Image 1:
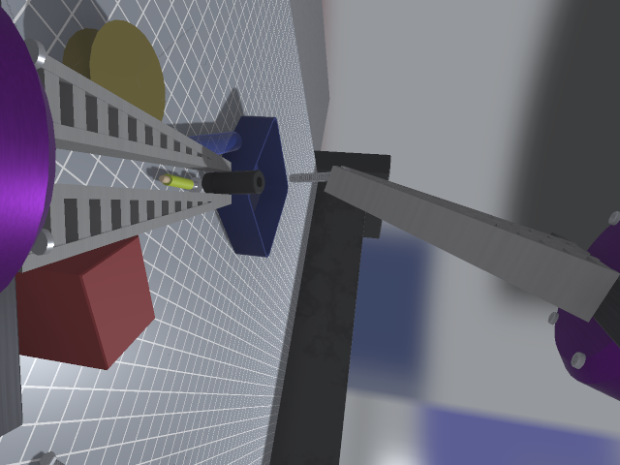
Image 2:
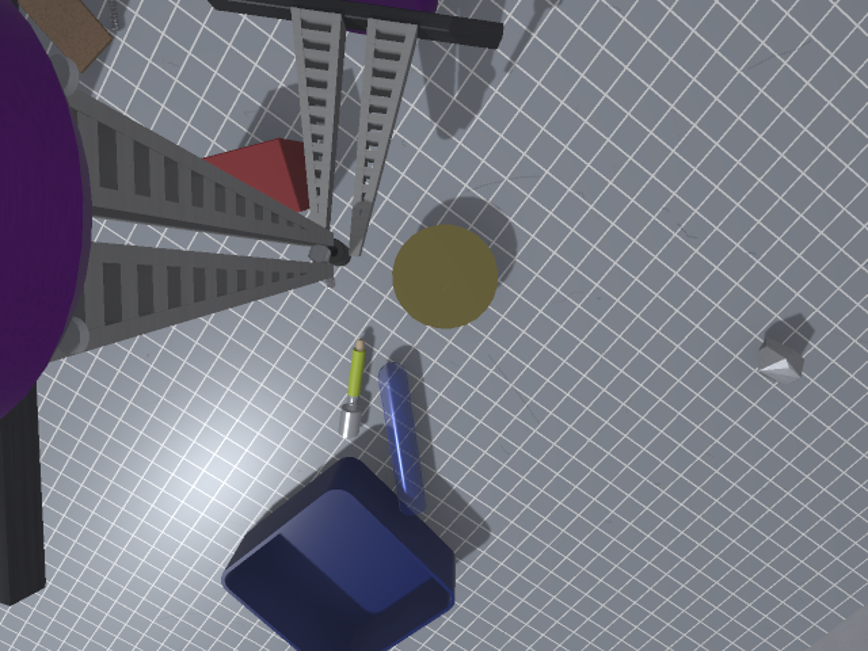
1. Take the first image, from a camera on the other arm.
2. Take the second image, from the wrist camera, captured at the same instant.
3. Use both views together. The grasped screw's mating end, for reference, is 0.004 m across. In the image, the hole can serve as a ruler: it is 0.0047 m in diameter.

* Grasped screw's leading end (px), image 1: (291, 178)
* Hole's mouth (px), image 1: (259, 181)
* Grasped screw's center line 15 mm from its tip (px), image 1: (316, 177)
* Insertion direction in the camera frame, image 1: [-0.92, -0.02, 0.39]
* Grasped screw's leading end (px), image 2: (330, 283)
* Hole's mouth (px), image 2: (331, 251)
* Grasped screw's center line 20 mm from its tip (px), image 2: (323, 264)
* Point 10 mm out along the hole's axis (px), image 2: (328, 249)
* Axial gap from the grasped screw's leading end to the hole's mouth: 9.7 mm
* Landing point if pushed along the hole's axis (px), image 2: (334, 283)
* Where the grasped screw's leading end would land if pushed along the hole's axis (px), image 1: (273, 179)

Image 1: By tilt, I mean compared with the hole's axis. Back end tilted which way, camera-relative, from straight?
Toward the camera.

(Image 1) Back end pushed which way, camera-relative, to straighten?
Away from the camera.

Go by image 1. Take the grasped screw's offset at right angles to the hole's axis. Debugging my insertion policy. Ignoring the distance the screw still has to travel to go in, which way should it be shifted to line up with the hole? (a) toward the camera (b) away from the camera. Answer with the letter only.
a

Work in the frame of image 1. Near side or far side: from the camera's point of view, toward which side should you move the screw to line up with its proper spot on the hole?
Near side

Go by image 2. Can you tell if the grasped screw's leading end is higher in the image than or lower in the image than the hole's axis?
Lower

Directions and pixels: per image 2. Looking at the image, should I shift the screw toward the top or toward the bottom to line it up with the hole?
Shift it toward the top of the image.
